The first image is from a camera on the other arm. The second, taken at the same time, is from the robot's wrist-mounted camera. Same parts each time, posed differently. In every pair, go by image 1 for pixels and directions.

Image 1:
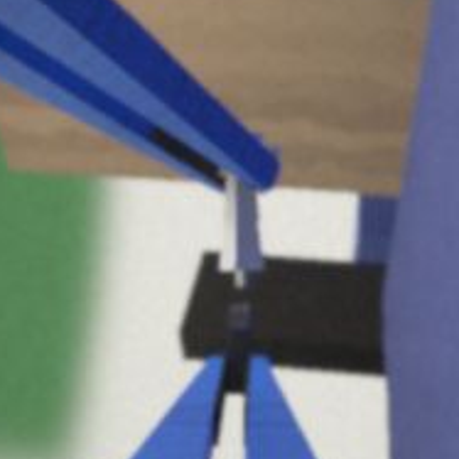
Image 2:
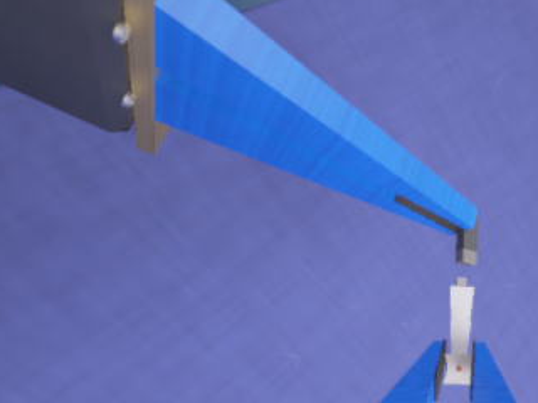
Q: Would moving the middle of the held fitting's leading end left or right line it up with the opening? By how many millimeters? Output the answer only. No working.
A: left, 0.3 mm

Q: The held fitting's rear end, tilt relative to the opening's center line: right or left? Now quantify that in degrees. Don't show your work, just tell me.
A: left, 2°

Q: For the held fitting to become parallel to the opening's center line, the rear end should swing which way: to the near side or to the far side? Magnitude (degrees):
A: far side, 1°

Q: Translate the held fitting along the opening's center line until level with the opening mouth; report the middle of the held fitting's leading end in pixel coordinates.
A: (241, 307)

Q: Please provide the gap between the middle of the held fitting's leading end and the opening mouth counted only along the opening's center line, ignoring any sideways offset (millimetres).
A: 6.1 mm

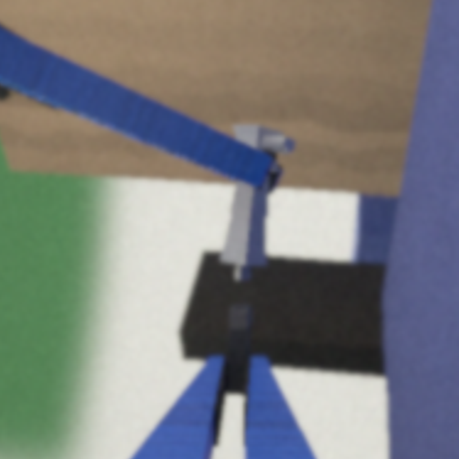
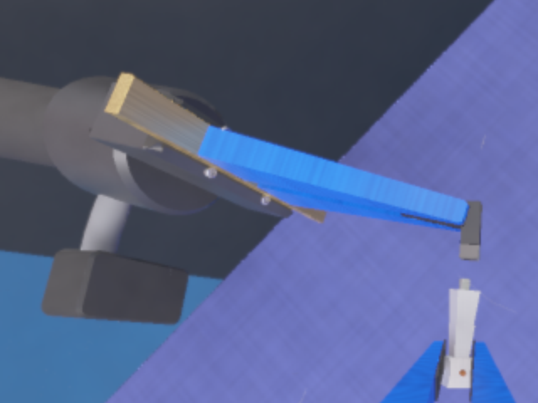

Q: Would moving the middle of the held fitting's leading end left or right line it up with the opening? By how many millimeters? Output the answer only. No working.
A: left, 0.1 mm

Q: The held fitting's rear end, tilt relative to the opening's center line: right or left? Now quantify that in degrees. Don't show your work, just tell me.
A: right, 5°

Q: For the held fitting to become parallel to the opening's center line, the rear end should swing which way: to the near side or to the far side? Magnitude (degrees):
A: far side, 3°

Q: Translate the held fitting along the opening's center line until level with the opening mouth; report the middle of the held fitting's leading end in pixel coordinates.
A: (241, 307)

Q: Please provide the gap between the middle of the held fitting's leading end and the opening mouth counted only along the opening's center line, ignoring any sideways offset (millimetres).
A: 7.9 mm

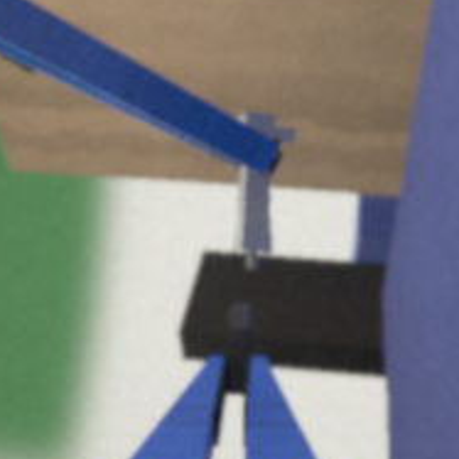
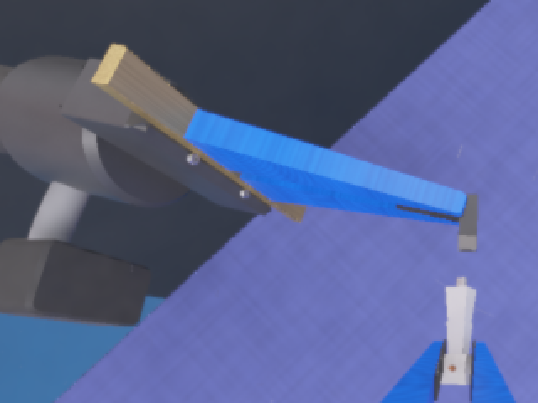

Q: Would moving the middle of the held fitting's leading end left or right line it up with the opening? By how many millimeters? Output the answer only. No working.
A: left, 2.9 mm

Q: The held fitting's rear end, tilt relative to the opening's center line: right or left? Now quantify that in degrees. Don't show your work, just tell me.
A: 0°

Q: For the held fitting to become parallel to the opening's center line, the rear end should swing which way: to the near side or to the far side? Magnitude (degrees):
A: 0°

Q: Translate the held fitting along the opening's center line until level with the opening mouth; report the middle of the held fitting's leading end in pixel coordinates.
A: (251, 308)

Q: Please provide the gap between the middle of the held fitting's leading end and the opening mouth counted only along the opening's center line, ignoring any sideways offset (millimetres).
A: 11.0 mm
